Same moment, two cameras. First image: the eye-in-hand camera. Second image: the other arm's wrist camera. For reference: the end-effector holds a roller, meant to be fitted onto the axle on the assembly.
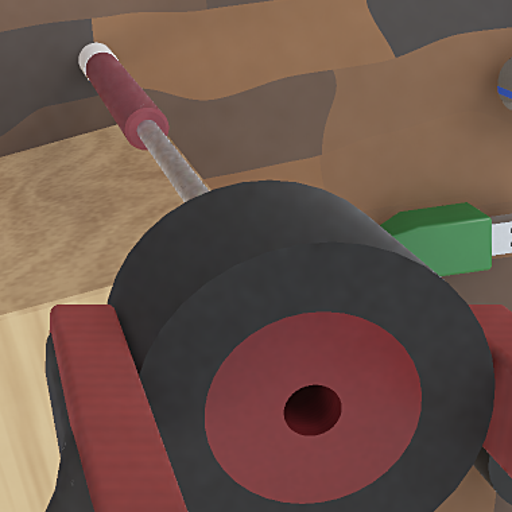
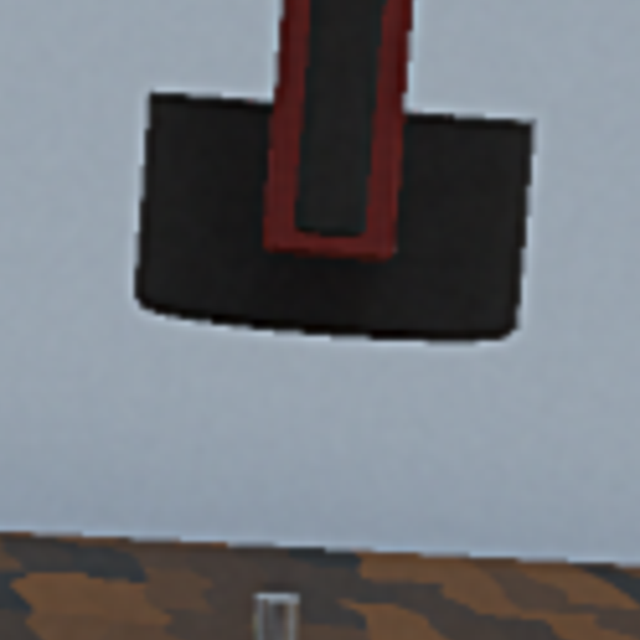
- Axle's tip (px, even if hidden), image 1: (217, 224)
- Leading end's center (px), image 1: (253, 321)
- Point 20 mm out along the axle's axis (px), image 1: (265, 290)
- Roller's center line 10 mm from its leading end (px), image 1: (285, 368)
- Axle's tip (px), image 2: (277, 597)
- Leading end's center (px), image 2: (324, 320)
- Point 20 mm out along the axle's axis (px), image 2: (297, 355)
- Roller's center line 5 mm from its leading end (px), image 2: (329, 259)
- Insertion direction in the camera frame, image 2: [-0.08, 1.00, 0.06]
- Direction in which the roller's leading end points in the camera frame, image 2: [-0.08, 1.00, 0.06]
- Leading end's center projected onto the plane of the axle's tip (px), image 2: (302, 603)
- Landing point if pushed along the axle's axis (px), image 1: (199, 239)
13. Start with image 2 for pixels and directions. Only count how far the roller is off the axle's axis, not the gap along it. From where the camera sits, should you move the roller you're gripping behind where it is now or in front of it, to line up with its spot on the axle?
Behind
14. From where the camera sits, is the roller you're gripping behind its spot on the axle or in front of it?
In front
